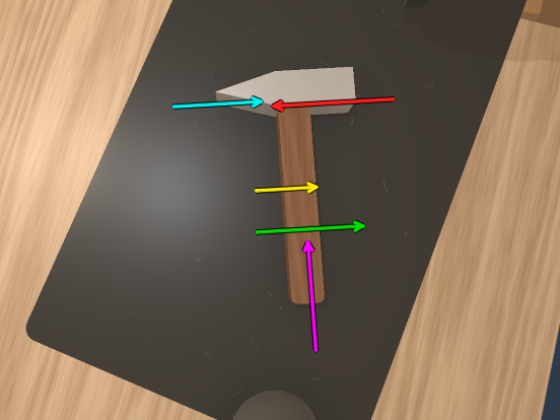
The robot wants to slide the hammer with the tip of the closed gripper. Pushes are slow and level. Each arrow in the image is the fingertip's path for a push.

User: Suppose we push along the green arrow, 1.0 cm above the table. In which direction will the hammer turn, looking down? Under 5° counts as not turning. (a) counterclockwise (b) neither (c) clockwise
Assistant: a

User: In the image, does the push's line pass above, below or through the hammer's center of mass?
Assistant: Below it

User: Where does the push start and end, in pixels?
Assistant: From (256, 232) to (363, 225)
